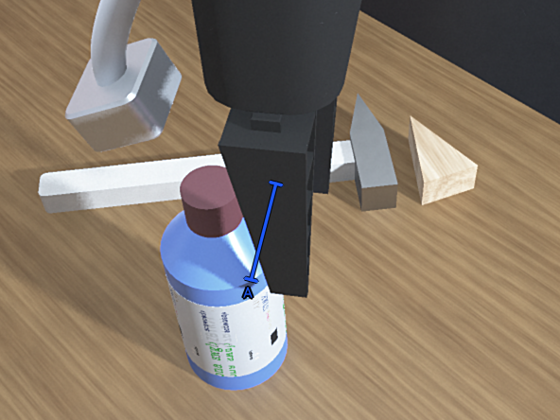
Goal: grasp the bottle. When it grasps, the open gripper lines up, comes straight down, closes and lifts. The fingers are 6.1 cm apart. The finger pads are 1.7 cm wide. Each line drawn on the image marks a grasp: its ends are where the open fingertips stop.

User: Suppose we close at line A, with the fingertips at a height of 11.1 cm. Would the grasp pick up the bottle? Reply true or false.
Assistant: false
